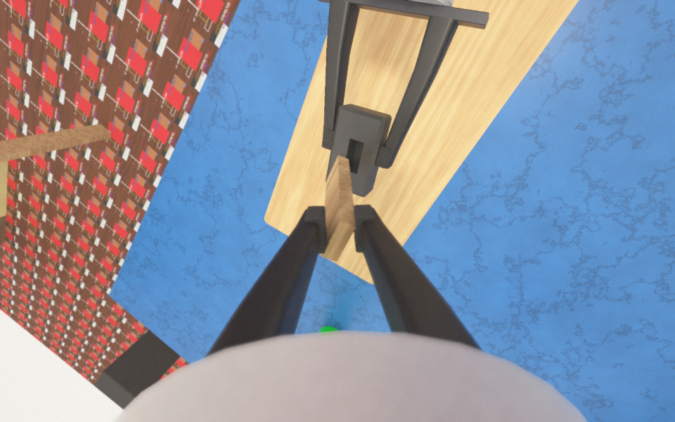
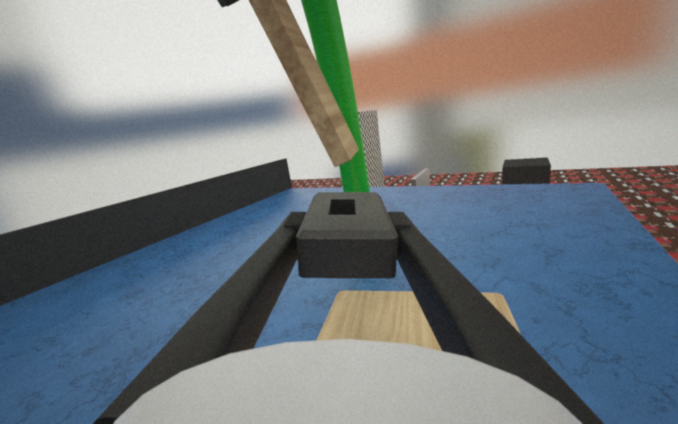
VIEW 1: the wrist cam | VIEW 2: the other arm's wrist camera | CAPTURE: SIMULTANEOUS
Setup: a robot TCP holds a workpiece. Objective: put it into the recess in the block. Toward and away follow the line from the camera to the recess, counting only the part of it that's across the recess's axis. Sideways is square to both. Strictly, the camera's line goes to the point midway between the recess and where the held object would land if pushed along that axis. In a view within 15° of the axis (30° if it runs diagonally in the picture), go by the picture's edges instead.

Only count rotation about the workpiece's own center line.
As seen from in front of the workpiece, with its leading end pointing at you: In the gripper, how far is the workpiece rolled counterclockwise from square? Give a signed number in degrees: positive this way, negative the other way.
25.5
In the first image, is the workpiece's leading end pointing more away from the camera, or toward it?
Away
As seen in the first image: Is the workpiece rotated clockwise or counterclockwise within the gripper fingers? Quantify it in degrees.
Clockwise, 25.5°
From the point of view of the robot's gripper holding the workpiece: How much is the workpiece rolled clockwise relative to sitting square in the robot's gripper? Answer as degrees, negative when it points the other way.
25.5
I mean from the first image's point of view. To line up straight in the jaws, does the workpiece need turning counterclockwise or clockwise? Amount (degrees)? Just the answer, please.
Counterclockwise, 25.5°
